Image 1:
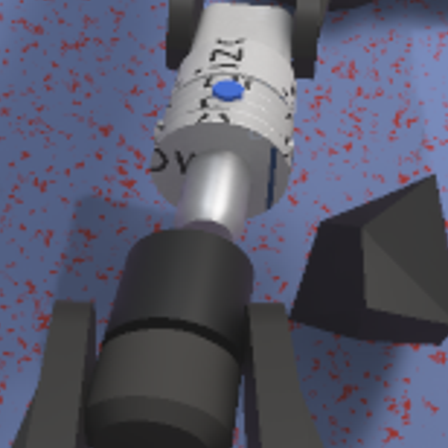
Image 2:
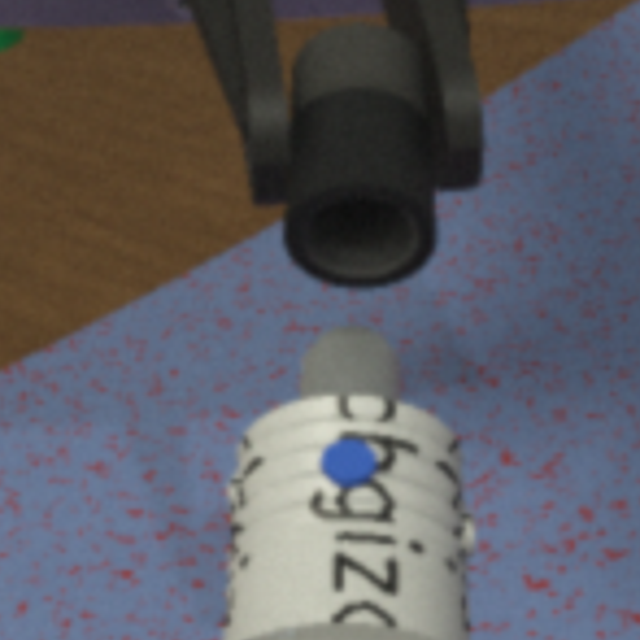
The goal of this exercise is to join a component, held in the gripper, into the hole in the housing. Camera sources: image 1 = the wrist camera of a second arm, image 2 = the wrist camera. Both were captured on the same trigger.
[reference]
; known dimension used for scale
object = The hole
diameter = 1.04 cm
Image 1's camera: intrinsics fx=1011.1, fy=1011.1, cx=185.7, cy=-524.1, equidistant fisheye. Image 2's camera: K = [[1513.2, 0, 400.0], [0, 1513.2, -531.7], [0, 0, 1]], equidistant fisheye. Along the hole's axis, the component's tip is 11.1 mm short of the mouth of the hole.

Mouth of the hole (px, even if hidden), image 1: (189, 271)
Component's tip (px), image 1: (206, 237)
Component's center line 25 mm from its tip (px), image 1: (227, 129)
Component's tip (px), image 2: (352, 348)
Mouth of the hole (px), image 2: (360, 238)
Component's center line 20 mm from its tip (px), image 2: (349, 515)
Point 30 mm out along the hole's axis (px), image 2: (362, 478)
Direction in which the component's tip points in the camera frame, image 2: [-0.01, -0.27, 0.96]
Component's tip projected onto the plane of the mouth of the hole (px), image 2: (352, 267)
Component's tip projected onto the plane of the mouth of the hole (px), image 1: (195, 294)
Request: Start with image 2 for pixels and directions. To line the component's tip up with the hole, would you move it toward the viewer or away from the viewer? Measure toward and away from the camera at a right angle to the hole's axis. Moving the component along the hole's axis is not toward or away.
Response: Toward
